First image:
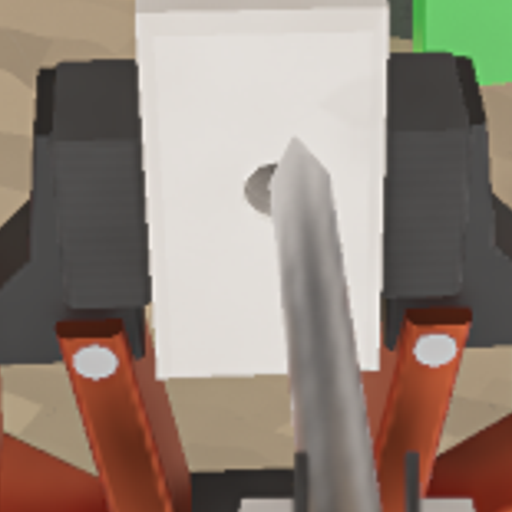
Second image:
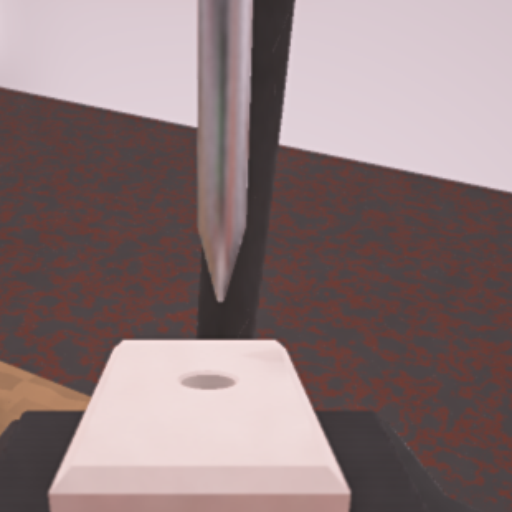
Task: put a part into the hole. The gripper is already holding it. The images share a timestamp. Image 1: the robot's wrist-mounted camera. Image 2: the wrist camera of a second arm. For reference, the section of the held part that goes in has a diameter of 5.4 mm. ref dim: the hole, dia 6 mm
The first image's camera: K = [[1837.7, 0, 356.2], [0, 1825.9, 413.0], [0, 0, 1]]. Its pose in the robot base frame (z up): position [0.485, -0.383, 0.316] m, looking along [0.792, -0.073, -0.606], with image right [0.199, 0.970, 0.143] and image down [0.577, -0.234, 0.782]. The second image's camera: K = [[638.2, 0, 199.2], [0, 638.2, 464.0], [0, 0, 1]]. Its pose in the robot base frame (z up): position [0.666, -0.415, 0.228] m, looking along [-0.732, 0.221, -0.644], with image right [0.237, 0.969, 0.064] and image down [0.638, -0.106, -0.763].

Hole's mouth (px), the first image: [275, 192]
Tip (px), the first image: [295, 140]
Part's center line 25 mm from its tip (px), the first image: [314, 293]
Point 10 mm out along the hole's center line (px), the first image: [281, 247]
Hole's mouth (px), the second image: [208, 379]
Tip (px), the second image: [220, 300]
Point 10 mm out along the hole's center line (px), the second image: [208, 284]
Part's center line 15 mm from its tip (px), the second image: [222, 157]
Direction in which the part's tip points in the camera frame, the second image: [0.00, 0.90, 0.43]
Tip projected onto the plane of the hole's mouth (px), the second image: [219, 355]
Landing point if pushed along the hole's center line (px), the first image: [290, 106]
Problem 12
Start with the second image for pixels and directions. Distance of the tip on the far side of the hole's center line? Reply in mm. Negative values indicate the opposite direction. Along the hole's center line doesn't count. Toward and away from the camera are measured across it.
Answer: +9
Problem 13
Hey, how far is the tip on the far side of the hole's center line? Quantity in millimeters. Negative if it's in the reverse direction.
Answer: +9
